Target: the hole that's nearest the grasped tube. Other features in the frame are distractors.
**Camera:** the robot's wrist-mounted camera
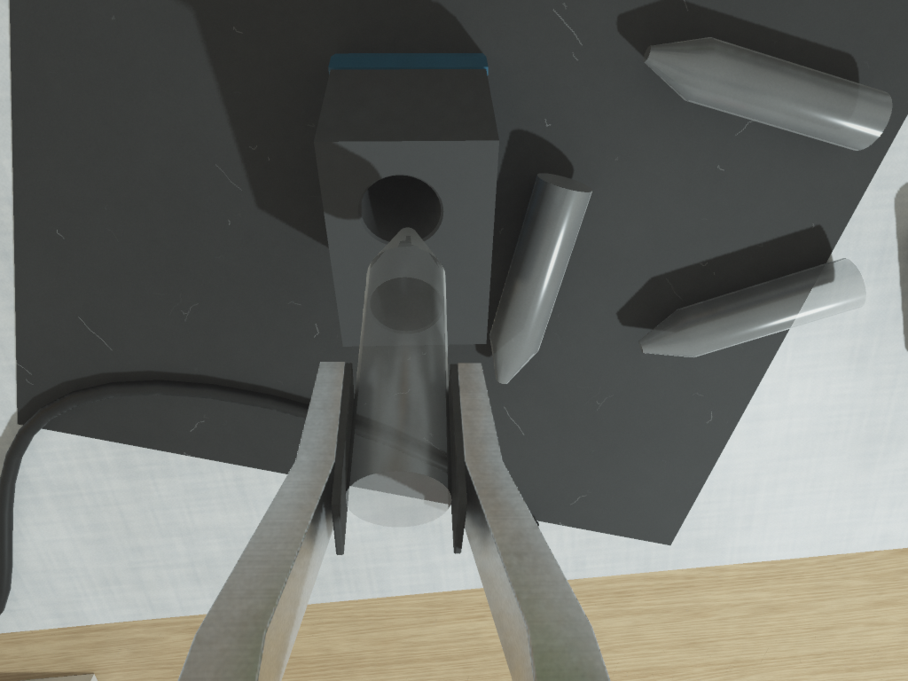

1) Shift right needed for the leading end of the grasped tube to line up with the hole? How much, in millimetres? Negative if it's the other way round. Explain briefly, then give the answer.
Tip at (407, 234), hole at (400, 212)
Gap along the axis ≈ 8.2 mm
Pushed straight in, it lands at (408, 219)
Its miss has a component of 7.3 px right
Scale that way ≈ 3.33 px/mm
Offset = 7.3 / 3.33 = 2.2 mm
So: -2.2
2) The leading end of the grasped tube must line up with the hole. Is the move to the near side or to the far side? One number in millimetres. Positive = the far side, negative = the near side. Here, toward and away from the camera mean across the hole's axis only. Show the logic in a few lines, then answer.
Tip at (407, 234), hole at (400, 212)
Gap along the axis ≈ 8.2 mm
Pushed straight in, it lands at (408, 219)
Its miss has a component of 6.8 px to the far side
Scale that way ≈ 2.82 px/mm
Offset = 6.8 / 2.82 = 2.4 mm
So: -2.4
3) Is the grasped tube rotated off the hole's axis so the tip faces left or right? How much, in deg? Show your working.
Tip at (407, 234)
50 mm back along its center line: (403, 360)
If it were straight, that would be at (405, 355)
The difference has a component of 2.1 px left
At about 4.16 px/mm, that's 2.1 / 4.16 = 0.5 mm
Its tail end leans asin(0.5 / 50) = 1° that way, so its tip points right
So: right, 1 degree
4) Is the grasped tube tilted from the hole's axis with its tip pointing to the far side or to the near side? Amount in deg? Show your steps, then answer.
If it were straight, the grasped tube would be seen about 35° from end-on
It's seen about 37° from end-on
Its tail end leans 37 - 35 = 2° to the far side, so its tip points to the near side
So: near side, 2 degrees
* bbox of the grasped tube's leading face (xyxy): [398, 227, 416, 242]
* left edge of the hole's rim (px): (360, 210)
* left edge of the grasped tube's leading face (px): (398, 234)
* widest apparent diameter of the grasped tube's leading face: 18 px
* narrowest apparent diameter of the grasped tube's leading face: 15 px
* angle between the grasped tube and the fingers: 4 degrees
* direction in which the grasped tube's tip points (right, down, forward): [-0.03, -0.72, 0.70]
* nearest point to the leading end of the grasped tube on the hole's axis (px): (400, 227)
